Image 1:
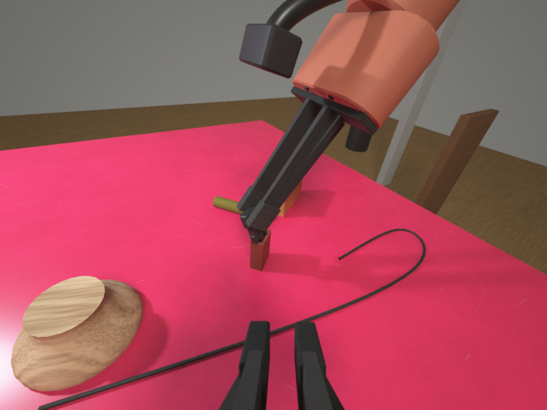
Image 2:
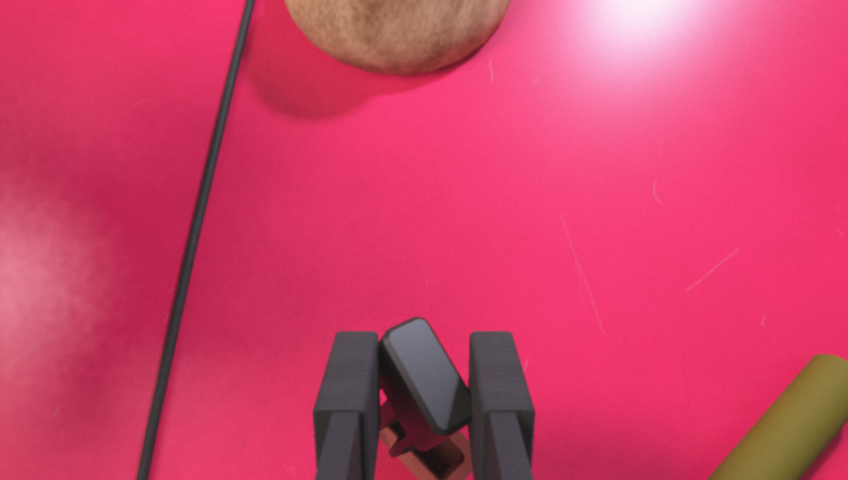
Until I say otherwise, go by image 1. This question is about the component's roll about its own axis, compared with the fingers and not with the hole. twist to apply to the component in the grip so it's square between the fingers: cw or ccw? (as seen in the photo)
cw
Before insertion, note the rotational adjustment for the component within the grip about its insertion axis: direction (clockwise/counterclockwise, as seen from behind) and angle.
Clockwise, 32°
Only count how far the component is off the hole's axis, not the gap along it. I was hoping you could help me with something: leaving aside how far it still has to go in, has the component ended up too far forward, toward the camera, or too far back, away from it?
forward
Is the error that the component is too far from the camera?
No
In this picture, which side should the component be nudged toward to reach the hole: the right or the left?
It should be nudged toward the right.
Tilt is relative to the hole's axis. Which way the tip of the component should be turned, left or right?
It should be turned to the left.
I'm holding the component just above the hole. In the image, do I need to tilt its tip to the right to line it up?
No
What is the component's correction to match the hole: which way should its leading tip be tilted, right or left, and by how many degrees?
Left, 20 degrees
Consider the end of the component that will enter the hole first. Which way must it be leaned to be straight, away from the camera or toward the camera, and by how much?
Away from the camera, 9°
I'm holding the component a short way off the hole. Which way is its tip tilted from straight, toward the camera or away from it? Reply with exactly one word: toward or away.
toward
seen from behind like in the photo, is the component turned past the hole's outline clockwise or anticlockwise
clockwise
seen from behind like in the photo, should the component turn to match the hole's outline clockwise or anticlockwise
anticlockwise
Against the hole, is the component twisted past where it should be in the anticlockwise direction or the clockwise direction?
clockwise
